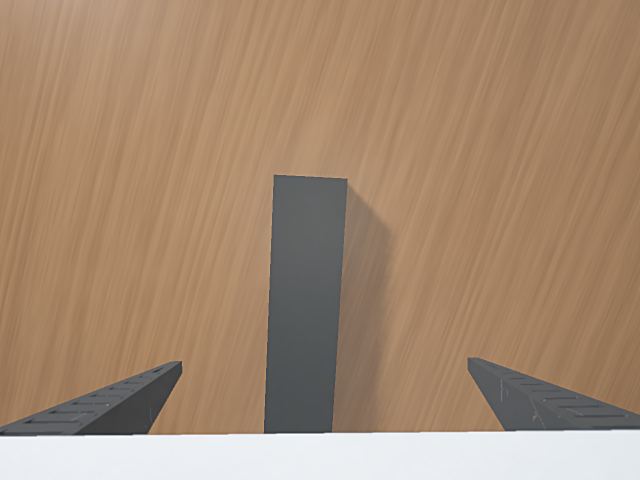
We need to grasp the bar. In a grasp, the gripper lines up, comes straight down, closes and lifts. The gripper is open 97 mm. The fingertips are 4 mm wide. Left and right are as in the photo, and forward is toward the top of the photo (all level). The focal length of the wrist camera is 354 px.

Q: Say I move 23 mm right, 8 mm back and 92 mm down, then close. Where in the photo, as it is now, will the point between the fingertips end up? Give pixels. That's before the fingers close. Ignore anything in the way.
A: (361, 307)

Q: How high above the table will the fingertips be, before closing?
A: 4 mm

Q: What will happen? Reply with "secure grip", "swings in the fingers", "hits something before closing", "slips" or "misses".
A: hits something before closing
